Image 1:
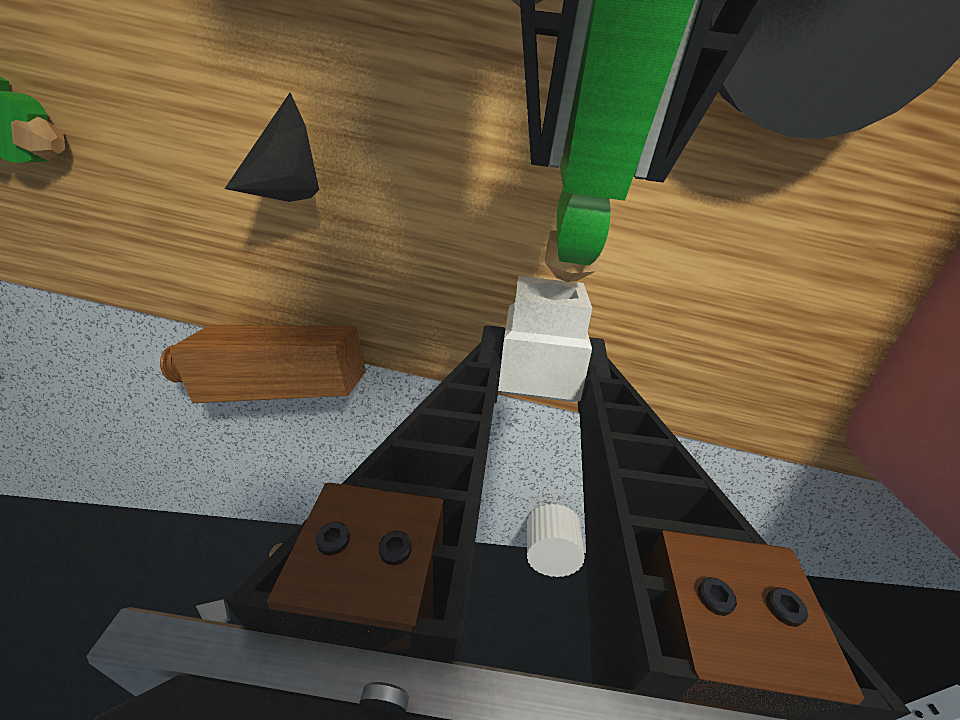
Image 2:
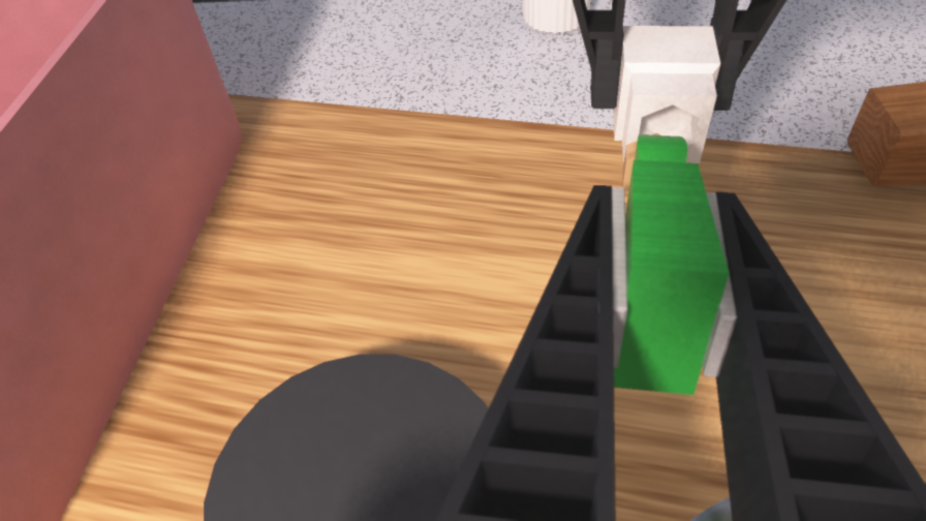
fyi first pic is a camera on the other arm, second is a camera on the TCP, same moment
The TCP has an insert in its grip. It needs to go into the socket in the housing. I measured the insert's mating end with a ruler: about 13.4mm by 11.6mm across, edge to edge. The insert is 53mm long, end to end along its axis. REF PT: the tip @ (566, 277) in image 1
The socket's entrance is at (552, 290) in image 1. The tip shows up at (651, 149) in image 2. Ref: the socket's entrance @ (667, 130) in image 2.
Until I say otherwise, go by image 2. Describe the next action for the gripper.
Tilt the insert's rear end 7° away from the camera, pivoting on its tip. Shift the insert 4 mm right and 2 mm toward the camera. Then guide it straight in.
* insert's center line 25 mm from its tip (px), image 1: (593, 164)
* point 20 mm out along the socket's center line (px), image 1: (566, 201)
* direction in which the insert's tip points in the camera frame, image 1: [-0.10, 0.82, 0.57]
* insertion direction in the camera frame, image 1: [-0.08, 0.88, 0.46]
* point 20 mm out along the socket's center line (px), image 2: (675, 197)
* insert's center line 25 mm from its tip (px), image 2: (657, 224)
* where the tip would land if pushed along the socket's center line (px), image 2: (650, 140)
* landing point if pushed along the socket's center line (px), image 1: (564, 288)
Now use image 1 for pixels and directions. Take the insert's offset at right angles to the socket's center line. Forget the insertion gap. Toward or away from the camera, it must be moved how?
Toward the camera
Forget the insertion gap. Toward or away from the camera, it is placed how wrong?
Too far away from the camera
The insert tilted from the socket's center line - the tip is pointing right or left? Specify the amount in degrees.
left, 3°
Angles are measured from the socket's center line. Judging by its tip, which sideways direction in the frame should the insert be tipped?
Right
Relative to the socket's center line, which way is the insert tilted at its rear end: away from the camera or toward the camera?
toward
